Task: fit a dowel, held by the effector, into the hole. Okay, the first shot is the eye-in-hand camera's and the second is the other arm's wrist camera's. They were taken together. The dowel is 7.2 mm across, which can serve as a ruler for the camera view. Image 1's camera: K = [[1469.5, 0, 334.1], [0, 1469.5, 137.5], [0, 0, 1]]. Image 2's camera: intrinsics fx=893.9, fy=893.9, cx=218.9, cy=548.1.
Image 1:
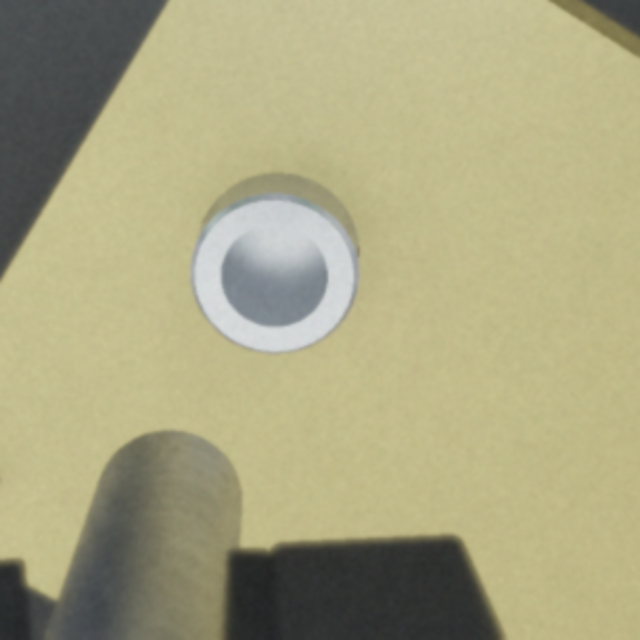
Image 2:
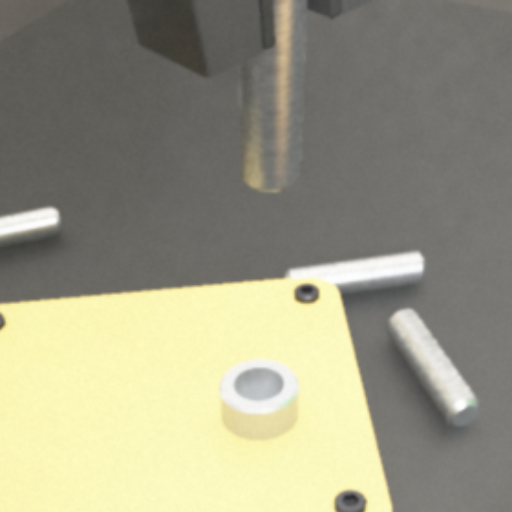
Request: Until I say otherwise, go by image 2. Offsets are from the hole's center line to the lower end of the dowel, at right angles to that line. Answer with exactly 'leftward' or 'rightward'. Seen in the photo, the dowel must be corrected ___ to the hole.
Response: leftward
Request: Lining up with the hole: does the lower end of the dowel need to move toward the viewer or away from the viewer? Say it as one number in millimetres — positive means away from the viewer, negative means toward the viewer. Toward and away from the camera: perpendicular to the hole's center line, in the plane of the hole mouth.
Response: -3.1
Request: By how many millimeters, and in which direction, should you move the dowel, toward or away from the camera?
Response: 3.1 mm toward the camera
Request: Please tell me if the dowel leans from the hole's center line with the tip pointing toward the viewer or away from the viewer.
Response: Away
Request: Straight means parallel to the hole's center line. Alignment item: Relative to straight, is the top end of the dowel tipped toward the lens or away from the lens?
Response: The top end is tipped 7° toward the lens.
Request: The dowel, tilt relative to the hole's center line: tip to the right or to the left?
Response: Left
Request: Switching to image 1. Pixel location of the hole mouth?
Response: (274, 276)
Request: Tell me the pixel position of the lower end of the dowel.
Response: (170, 493)
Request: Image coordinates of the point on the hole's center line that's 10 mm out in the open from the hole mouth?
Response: (265, 328)
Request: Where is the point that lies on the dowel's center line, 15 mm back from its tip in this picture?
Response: (144, 629)
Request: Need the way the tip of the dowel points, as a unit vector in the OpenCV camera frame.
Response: [-0.04, -0.11, 0.99]
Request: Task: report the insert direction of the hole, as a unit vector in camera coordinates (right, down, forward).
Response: [0.01, -0.23, 0.97]
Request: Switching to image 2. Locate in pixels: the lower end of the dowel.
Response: (269, 178)
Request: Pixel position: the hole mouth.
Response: (258, 383)
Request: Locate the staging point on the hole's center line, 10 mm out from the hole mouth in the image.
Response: (256, 327)
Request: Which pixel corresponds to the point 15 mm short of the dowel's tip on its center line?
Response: (271, 56)
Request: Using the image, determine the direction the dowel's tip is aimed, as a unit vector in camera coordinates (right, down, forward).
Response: [0.04, 0.52, 0.85]
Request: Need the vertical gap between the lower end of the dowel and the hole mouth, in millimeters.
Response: 29.7 mm
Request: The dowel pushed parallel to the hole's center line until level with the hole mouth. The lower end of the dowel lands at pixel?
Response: (273, 369)
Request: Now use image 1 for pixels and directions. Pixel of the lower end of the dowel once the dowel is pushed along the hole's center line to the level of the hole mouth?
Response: (222, 292)
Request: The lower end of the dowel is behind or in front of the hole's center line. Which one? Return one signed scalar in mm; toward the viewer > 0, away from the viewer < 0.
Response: -1.9
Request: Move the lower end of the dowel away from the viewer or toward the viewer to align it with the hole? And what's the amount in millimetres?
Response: Toward, 1.9 mm
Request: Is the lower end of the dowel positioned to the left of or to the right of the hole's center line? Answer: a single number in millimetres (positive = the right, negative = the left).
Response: -3.3
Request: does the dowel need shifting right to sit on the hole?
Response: yes
